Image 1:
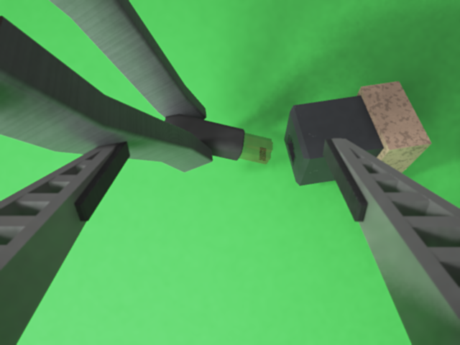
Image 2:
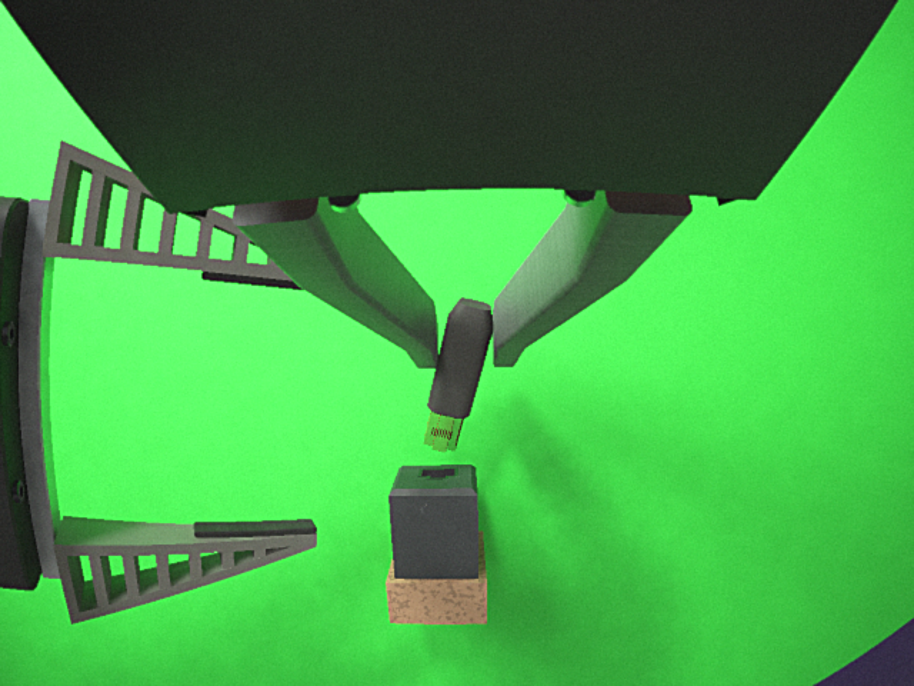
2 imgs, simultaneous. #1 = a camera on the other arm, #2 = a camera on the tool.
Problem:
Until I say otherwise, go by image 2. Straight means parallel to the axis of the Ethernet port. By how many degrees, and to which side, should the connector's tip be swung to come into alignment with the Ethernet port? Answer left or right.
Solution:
13 degrees, right
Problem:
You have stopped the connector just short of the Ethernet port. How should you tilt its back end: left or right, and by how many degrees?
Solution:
Left, 13°
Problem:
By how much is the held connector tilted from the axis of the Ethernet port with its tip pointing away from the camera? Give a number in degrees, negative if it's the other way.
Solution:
18
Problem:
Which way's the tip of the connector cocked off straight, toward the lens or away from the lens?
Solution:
Away
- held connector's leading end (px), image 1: (269, 151)
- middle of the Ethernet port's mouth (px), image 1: (291, 149)
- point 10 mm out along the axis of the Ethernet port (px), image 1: (271, 152)
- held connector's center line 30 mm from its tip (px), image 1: (211, 138)
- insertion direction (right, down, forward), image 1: [0.99, -0.15, 0.03]
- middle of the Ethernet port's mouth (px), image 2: (438, 472)
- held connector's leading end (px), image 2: (439, 443)
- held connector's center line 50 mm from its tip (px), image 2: (472, 314)
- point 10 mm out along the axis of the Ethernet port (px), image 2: (437, 446)
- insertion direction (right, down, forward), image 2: [0.02, 1.00, 0.09]
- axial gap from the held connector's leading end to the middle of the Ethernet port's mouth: 11.3 mm
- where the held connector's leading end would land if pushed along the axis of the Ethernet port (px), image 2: (440, 472)
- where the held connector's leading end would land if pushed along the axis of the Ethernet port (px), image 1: (290, 148)
